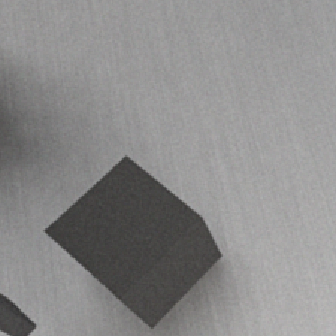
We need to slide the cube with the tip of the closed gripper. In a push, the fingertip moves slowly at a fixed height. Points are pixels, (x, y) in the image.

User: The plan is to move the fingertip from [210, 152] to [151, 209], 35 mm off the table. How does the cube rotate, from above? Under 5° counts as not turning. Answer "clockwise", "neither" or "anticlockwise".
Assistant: neither
